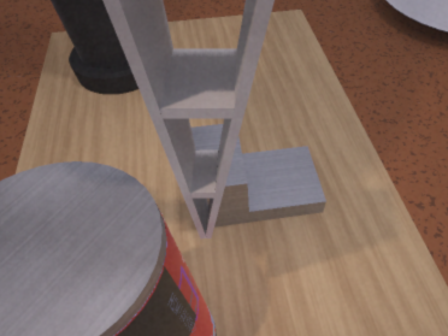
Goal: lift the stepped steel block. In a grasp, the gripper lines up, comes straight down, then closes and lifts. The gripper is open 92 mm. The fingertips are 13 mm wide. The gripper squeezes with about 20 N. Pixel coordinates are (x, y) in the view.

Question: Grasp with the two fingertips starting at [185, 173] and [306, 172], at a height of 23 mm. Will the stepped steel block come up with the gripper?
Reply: Yes.
